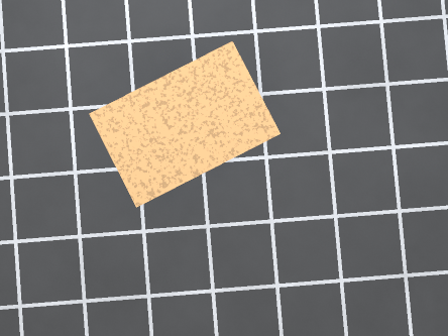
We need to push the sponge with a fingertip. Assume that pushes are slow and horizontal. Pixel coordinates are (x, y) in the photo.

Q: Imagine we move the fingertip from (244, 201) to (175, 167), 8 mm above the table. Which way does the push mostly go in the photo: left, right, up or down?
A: left

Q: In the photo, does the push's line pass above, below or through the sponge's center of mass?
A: Below it

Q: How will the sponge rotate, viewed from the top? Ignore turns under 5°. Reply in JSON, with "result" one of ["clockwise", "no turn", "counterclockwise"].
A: {"result": "clockwise"}
